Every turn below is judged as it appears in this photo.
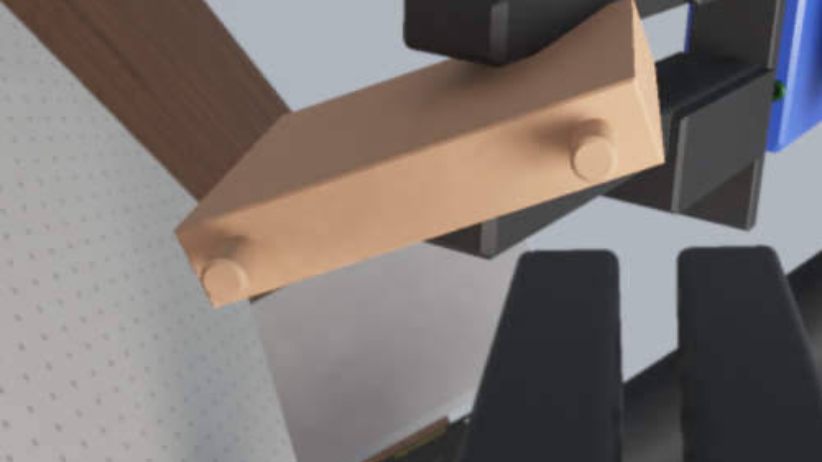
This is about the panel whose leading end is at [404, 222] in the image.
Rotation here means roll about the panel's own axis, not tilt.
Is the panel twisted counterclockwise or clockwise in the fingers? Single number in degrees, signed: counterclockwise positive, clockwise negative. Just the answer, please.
24
